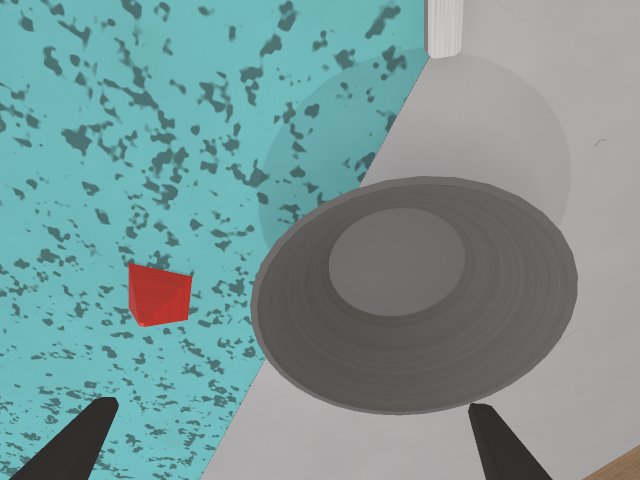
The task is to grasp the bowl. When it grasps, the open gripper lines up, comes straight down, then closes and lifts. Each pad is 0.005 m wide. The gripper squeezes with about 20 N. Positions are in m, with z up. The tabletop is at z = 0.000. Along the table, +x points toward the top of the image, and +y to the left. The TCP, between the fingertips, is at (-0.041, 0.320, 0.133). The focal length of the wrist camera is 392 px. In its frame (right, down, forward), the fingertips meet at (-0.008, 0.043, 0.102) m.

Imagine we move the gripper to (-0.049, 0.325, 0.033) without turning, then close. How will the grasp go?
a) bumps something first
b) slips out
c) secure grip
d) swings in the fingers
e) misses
d

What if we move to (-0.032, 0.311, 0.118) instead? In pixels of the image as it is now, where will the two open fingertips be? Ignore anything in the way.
(162, 336) and (490, 340)

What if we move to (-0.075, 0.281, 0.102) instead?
(281, 386) and (530, 389)

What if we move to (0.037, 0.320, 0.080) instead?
(124, 47) and (472, 45)

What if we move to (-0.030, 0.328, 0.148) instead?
(33, 428) and (459, 436)

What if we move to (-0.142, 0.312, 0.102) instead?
(225, 473) and (421, 478)

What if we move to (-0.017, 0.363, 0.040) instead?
(98, 171) and (313, 172)

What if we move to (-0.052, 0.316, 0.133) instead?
(142, 425) and (474, 432)

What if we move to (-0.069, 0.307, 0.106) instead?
(208, 383) and (466, 387)
